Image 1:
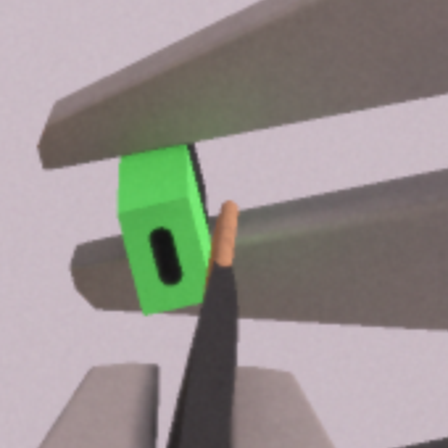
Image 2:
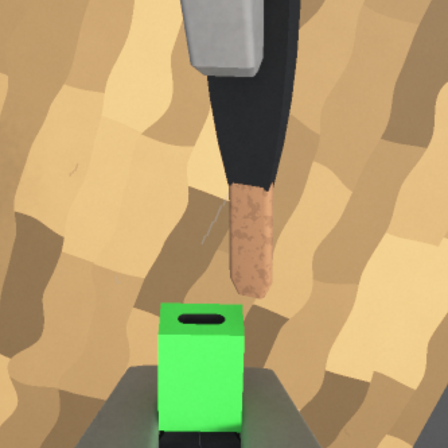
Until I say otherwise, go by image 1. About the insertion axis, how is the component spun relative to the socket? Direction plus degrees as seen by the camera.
CW 27°

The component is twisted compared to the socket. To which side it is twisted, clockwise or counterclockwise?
Clockwise

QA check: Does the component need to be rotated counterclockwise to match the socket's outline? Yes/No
Yes

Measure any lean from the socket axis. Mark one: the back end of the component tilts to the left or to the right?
left

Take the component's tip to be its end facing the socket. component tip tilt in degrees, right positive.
6

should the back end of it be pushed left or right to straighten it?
right

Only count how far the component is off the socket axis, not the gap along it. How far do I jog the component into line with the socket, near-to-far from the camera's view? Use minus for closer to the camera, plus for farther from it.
+5.5 mm

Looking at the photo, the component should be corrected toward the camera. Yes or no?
No

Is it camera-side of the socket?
Yes.

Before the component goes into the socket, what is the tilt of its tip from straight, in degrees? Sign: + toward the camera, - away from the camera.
+3°

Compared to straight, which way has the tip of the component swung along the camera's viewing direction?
Toward the camera

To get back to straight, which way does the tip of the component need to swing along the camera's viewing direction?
Away from the camera

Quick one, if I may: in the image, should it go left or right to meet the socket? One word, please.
left

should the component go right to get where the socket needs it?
no
